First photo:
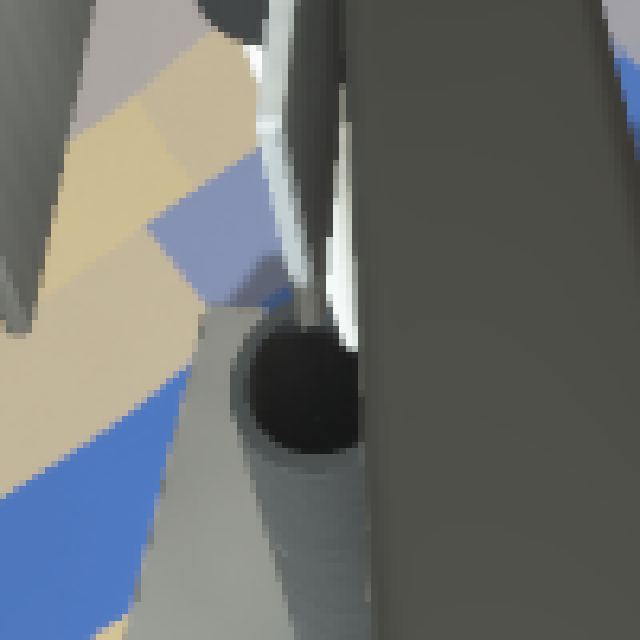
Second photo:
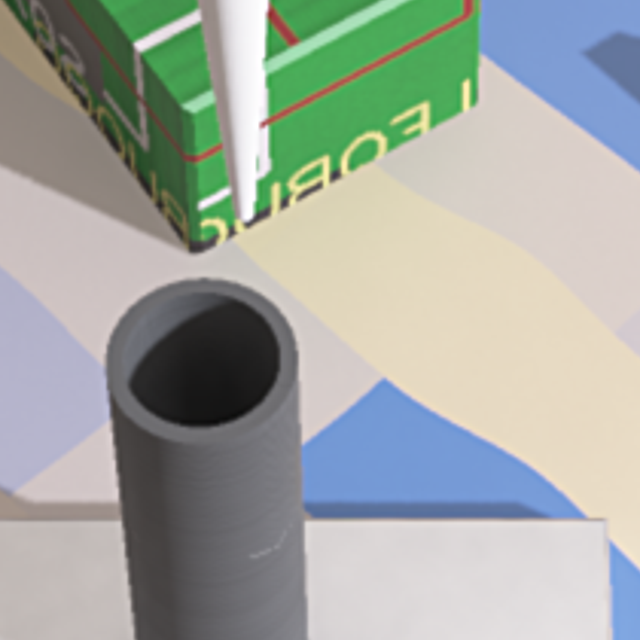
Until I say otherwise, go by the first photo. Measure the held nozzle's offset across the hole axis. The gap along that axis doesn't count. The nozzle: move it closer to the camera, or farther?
Farther
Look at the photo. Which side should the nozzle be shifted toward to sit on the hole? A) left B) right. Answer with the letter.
A
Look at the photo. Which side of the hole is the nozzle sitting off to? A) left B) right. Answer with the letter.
B
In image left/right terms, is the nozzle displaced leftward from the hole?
No
